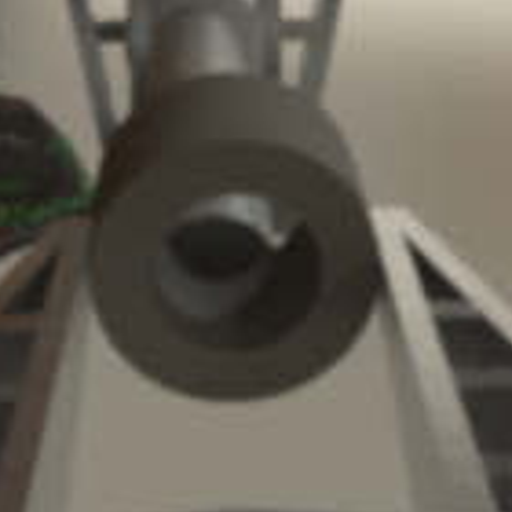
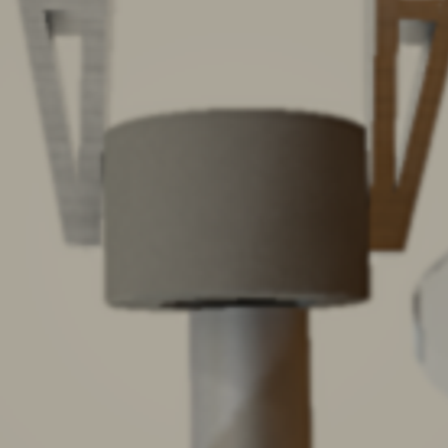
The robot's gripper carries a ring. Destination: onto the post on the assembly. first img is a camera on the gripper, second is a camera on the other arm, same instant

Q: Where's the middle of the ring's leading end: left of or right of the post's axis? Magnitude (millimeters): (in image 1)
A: Right, 1.6 mm

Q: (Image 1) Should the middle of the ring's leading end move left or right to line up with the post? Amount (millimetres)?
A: Left, 1.6 mm

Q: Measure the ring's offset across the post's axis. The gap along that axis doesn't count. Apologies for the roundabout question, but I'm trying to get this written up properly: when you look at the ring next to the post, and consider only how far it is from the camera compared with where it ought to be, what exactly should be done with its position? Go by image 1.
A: Move it farther from the camera

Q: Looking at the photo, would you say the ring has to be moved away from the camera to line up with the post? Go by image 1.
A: Yes
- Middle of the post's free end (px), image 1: (215, 272)
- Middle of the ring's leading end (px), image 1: (226, 193)
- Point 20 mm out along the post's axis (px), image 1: (227, 406)
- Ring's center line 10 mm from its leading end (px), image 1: (232, 249)
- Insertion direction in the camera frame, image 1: [-0.05, -0.29, 0.96]
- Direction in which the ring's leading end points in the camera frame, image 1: [-0.05, -0.29, 0.96]
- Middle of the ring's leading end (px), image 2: (238, 304)
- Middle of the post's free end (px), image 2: (249, 311)
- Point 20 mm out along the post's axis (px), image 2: (245, 86)
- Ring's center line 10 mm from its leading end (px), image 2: (235, 183)
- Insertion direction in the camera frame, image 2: [0.02, 0.99, -0.11]
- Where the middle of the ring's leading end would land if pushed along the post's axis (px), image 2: (238, 306)
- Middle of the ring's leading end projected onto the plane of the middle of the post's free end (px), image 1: (226, 192)

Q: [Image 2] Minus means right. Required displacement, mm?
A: -0.9 mm

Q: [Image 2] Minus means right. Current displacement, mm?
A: 0.9 mm

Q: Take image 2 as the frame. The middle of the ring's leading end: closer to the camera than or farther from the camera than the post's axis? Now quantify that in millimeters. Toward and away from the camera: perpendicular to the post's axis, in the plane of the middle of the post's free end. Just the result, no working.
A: Closer, 7.4 mm

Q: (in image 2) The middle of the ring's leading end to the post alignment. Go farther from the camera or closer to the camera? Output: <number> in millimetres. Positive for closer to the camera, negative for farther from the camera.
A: -7.4
